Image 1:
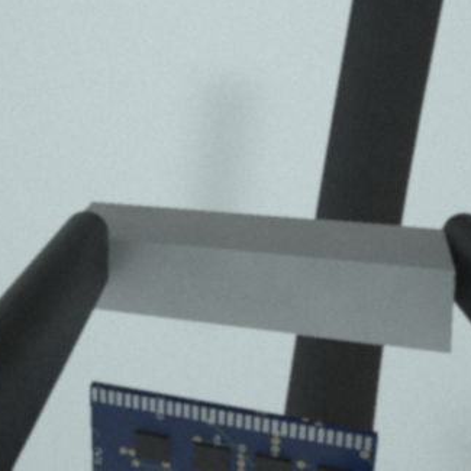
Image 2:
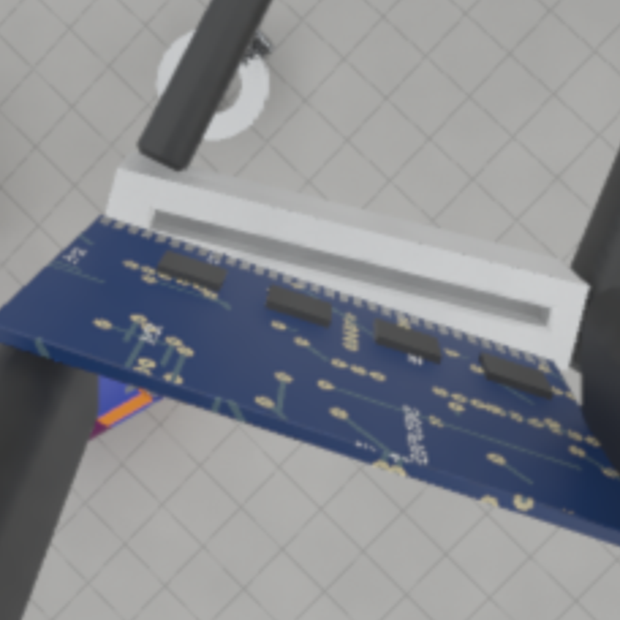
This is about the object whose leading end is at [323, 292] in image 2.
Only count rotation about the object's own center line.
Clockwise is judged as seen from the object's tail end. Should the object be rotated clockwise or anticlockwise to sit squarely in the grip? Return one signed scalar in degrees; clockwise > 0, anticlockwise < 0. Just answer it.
-16.8
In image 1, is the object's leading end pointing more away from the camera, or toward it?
toward
